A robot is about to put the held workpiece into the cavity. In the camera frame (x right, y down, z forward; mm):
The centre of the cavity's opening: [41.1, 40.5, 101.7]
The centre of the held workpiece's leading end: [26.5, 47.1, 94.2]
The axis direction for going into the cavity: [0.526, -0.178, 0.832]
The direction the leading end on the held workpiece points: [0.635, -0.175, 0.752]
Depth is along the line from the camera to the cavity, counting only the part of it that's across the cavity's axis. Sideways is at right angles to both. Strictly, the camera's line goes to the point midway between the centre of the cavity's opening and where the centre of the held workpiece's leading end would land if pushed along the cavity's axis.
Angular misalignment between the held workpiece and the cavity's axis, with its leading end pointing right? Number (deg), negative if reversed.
7.2
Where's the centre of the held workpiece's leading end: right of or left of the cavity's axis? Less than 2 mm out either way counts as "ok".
Left
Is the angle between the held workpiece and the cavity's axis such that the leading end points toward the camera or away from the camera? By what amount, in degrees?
Toward, 2.8°
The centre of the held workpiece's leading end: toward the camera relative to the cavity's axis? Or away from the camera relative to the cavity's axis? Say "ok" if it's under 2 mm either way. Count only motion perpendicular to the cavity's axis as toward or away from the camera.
Away
